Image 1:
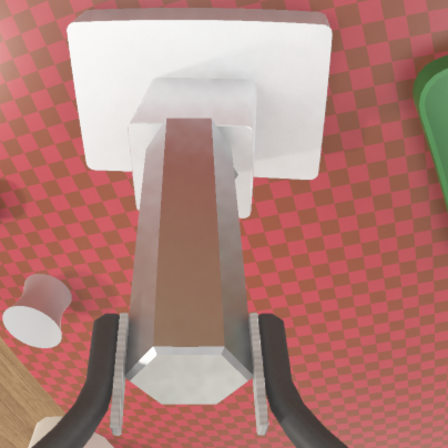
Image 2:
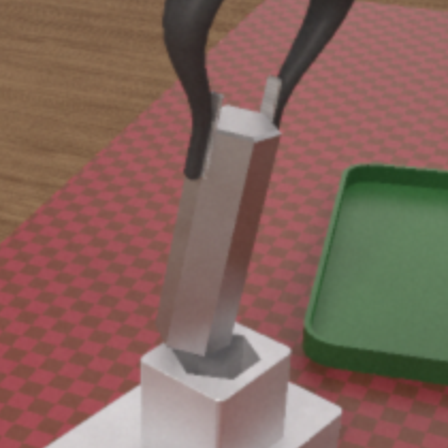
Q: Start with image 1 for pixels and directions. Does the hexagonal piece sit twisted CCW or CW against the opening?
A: It sits twisted 2.6° CW.
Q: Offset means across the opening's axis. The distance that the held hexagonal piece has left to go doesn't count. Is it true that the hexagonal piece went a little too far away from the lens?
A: No
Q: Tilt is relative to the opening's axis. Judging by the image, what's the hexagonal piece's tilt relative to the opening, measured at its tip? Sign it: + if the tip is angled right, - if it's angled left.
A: -8.8°
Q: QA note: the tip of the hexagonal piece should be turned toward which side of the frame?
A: Right
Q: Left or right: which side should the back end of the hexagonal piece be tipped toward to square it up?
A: Left
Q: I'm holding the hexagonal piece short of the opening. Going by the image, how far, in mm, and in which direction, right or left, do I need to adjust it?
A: 3 mm, right
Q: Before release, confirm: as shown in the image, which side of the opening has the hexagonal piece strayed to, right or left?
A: Left
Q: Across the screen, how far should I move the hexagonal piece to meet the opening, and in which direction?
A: 3 mm to the right
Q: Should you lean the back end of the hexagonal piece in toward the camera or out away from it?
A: toward
